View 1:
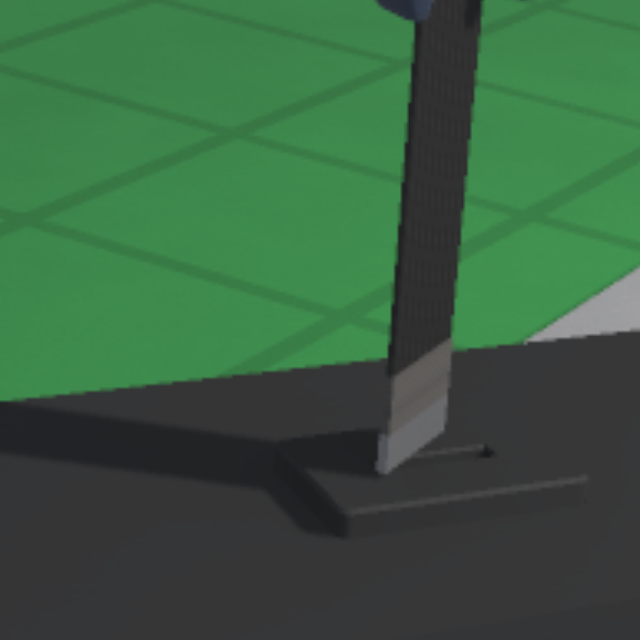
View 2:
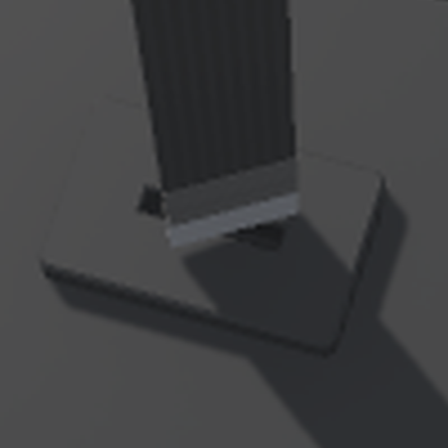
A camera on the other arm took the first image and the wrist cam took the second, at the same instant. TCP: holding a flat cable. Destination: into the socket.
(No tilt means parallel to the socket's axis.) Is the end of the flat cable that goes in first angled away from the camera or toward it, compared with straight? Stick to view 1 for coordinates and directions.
away
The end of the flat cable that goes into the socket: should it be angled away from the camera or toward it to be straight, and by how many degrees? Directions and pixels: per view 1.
Toward the camera, 4°
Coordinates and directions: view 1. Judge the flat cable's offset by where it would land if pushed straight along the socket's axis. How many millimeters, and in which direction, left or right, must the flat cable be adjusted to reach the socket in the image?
2.1 mm, right
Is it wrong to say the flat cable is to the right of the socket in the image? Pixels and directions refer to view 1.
Yes
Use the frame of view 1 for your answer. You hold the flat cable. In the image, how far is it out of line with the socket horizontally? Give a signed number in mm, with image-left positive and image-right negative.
+2.1 mm
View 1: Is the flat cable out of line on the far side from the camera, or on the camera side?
On the camera side, 0.7 mm.
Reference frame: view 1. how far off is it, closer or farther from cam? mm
closer, 0.7 mm
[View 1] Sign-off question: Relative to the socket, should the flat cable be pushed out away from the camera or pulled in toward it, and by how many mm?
Out away from the camera, 0.7 mm
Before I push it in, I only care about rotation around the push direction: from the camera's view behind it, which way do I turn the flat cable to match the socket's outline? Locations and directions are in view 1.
Clockwise
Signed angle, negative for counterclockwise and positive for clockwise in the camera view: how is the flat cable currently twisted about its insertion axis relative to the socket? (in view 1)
-34°
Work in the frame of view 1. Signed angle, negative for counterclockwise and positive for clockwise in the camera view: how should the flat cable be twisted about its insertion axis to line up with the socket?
34°
